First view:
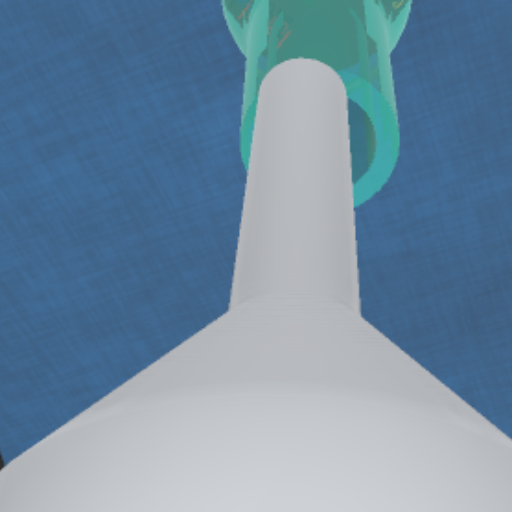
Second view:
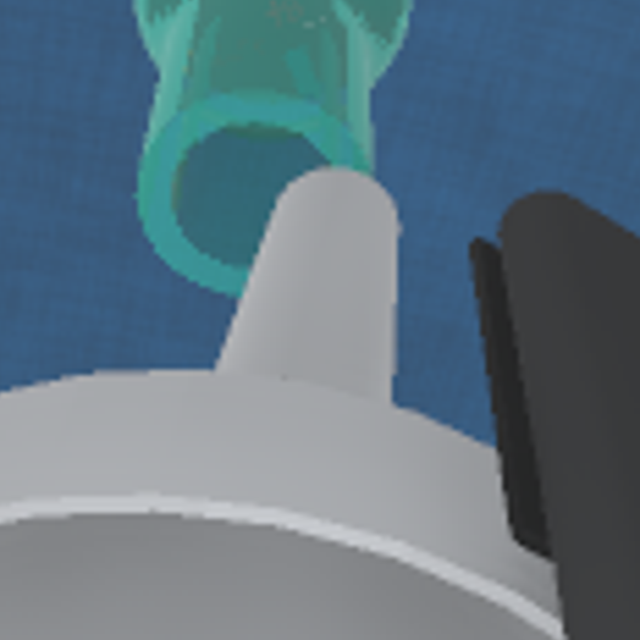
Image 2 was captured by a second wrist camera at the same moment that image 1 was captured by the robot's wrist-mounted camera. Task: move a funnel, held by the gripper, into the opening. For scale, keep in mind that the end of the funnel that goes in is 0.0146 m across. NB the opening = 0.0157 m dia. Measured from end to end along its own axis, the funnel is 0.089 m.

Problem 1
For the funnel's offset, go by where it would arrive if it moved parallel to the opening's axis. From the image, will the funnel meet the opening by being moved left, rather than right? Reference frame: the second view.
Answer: Yes

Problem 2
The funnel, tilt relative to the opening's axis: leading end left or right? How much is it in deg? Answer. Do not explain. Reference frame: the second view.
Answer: 5° right

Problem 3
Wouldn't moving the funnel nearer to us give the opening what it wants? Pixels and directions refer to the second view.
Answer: Yes

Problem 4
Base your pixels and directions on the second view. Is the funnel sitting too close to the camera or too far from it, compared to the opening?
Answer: Too far

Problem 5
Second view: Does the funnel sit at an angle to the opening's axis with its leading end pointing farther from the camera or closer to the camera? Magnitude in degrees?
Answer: 4° farther

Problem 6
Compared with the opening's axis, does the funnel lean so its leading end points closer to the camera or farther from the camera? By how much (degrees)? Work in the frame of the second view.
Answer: 4° farther

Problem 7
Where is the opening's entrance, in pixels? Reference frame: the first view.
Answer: (319, 145)

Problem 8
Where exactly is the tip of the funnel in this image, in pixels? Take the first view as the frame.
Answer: (302, 98)

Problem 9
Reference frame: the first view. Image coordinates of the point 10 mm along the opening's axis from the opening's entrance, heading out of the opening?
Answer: (320, 183)

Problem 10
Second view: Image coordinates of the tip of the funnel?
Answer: (335, 224)

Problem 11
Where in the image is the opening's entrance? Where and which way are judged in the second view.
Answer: (255, 197)

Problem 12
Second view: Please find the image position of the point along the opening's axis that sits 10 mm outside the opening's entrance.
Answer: (250, 250)

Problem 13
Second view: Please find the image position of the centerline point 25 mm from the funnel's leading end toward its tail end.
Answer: (310, 351)

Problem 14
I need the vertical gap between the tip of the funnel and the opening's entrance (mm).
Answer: 1.5

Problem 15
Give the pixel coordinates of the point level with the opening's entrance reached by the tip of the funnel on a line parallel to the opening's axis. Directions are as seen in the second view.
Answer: (335, 217)

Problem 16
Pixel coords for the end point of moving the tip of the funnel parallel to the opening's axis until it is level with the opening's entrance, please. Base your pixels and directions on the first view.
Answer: (302, 93)

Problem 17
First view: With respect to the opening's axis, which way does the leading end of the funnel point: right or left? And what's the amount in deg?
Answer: 1° right

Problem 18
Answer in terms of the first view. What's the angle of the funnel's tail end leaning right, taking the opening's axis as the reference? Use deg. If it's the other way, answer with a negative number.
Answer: -1
